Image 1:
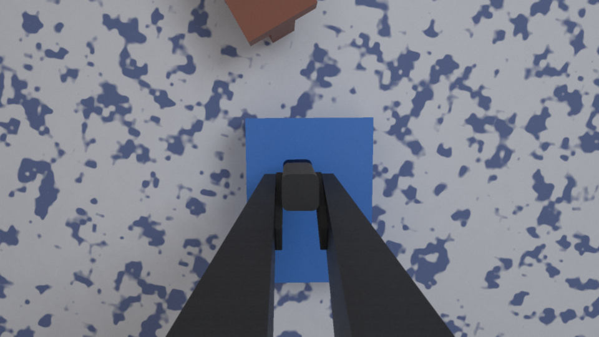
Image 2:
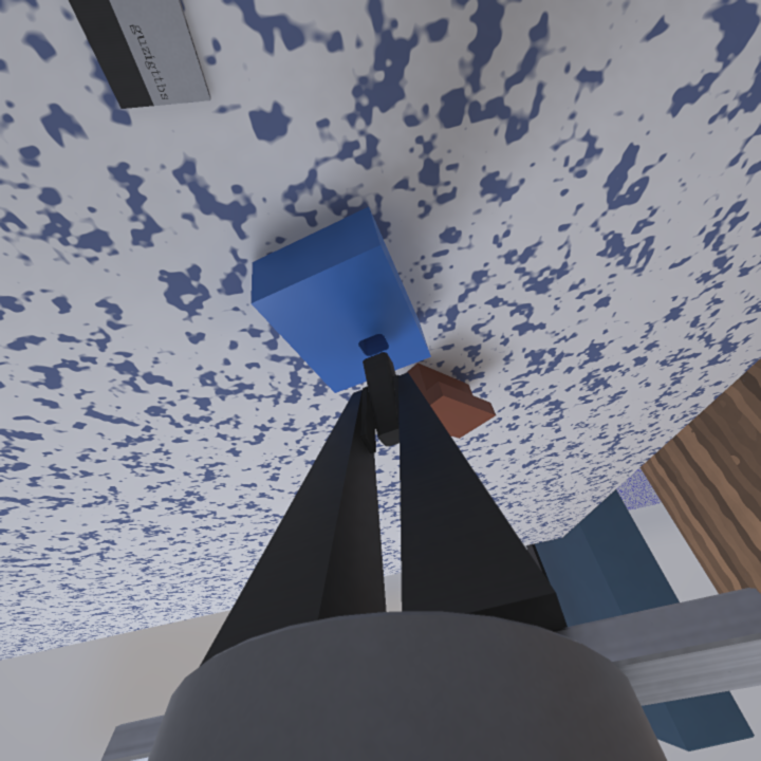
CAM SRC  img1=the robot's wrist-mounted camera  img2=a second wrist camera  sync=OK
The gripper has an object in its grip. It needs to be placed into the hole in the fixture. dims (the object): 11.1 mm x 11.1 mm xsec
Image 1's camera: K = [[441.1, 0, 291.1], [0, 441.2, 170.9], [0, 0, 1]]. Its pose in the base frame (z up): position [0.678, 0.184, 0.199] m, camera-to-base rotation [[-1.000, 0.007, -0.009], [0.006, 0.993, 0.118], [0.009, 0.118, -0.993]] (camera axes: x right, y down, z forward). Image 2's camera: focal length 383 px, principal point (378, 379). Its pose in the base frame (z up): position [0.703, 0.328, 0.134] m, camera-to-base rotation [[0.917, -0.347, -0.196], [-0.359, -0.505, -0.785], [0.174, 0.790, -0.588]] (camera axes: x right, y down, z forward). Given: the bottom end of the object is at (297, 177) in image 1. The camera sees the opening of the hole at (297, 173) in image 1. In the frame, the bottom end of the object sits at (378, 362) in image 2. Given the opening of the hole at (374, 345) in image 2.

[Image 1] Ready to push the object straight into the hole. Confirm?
Yes. It's lined up and straight, so guide it straight in.
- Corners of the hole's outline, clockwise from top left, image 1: (282, 159), (311, 159), (311, 188), (283, 188)
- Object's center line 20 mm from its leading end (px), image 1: (299, 185)
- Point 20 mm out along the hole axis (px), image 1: (298, 180)
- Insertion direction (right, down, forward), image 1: [-0.01, -0.12, 0.99]
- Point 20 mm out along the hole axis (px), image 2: (382, 381)
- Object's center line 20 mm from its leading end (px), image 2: (387, 402)
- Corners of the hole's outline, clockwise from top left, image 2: (356, 342), (381, 332), (390, 348), (367, 357)
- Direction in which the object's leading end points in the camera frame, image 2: [-0.18, -0.79, 0.59]
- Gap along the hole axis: 10 mm
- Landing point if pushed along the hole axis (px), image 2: (374, 345)
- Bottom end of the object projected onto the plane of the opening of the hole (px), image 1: (297, 174)
